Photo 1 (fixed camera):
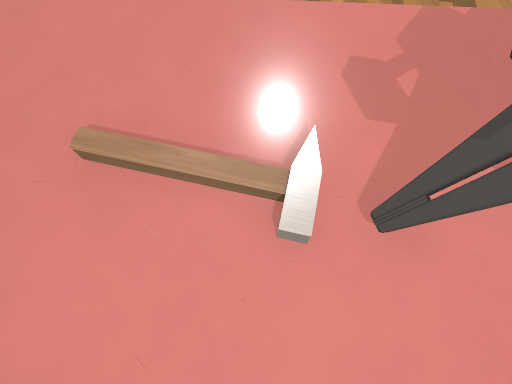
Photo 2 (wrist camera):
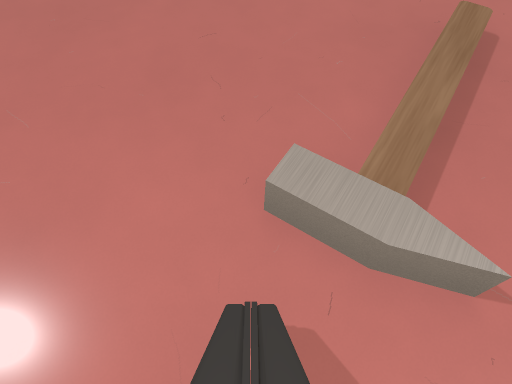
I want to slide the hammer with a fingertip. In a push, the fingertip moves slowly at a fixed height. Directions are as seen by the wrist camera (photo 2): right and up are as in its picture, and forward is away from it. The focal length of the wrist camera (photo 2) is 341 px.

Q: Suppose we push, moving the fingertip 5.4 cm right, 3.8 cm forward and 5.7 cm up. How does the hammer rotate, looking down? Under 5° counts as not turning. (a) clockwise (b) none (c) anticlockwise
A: a

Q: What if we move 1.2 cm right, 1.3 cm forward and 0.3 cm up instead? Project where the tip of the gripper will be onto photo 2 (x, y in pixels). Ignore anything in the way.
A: [285, 296]

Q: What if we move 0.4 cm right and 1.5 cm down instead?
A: [264, 366]
